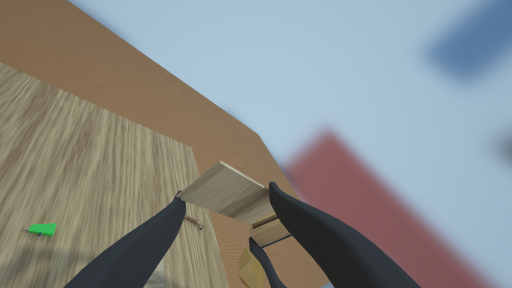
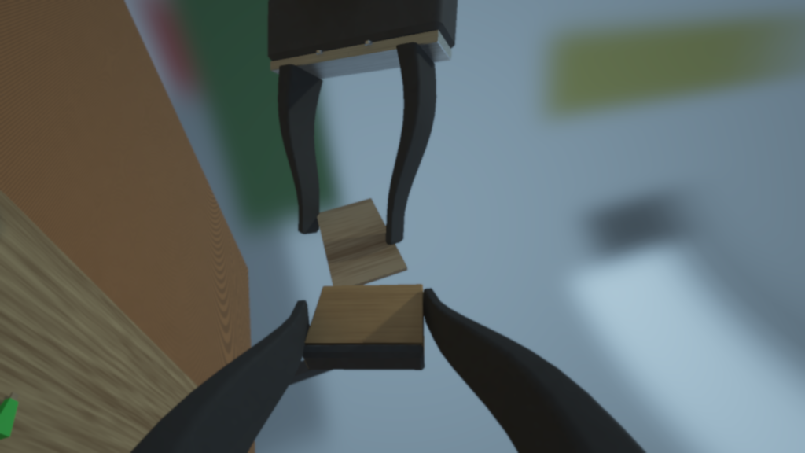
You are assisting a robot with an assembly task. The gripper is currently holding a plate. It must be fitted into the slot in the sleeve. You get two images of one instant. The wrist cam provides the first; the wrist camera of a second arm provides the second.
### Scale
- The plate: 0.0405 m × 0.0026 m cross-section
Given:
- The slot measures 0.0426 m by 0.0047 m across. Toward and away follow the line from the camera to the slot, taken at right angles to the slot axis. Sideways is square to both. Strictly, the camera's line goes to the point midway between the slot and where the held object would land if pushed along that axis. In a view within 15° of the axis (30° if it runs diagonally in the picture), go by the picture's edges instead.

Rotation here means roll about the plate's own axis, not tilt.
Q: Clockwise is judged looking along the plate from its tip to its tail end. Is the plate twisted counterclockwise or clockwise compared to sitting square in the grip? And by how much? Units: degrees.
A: 7° clockwise
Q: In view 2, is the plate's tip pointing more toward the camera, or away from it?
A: Toward
